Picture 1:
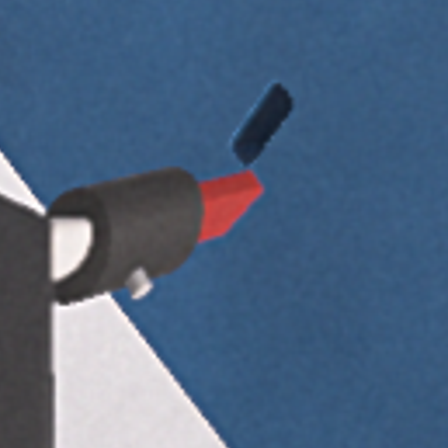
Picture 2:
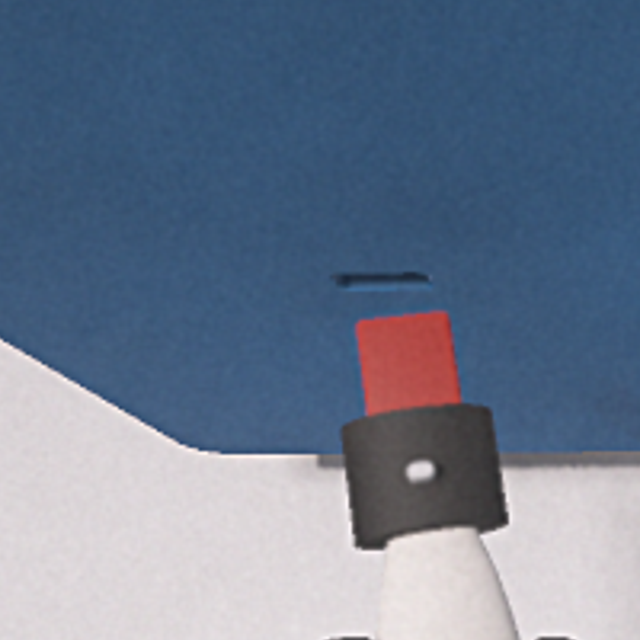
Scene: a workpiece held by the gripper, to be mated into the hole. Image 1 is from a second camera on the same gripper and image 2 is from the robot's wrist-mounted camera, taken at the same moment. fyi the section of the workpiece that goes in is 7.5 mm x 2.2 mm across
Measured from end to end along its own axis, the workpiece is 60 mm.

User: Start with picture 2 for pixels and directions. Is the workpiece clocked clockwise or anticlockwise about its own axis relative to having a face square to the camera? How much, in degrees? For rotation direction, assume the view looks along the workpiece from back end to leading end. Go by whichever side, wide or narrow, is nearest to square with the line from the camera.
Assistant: Anticlockwise, 3.1°

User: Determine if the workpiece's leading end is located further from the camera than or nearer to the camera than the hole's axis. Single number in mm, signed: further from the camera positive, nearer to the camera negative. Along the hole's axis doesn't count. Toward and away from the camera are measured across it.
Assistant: -6.5

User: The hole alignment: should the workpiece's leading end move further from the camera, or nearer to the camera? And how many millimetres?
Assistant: Further, 6.5 mm

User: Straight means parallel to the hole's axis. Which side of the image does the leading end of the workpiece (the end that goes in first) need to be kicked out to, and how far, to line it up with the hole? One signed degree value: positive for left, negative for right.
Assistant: -11.1°

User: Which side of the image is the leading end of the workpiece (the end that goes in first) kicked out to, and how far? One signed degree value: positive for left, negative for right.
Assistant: 11.1°

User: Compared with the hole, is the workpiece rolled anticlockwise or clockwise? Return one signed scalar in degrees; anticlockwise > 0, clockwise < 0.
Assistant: -9.8
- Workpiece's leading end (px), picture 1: (236, 202)
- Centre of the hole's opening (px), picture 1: (260, 125)
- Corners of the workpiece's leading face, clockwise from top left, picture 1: (251, 168), (265, 188), (222, 236), (210, 215)
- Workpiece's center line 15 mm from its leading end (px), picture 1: (103, 238)
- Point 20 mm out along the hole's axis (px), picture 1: (118, 135)
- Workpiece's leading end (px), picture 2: (403, 320)
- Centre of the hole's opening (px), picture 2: (383, 281)
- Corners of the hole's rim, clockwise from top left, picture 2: (329, 274), (425, 273), (434, 289), (342, 290)
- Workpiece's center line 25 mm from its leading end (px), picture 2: (444, 619)
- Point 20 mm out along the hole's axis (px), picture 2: (364, 497)
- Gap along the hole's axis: 6.3 mm
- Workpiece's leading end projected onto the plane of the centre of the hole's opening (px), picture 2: (409, 252)
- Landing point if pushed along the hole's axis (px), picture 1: (276, 196)
